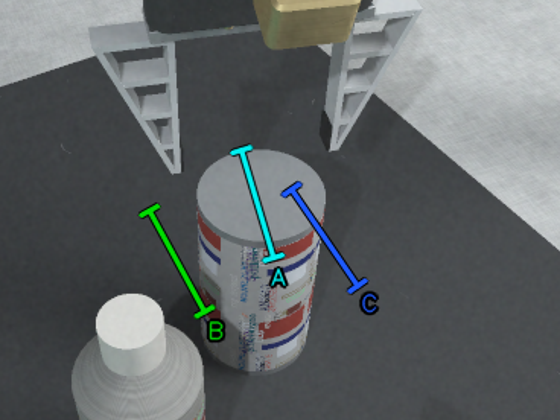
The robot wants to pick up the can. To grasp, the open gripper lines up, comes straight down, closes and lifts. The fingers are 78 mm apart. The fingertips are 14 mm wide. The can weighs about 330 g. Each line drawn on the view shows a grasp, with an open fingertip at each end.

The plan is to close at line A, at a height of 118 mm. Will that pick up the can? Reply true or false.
true
